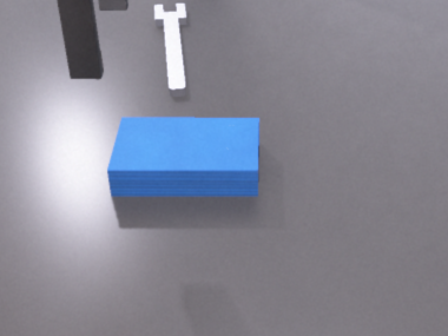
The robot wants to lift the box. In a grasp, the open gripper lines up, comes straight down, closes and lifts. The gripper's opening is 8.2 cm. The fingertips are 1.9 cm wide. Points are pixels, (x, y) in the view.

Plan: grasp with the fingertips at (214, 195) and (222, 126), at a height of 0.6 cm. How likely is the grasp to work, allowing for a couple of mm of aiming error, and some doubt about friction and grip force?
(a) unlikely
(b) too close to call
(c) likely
c
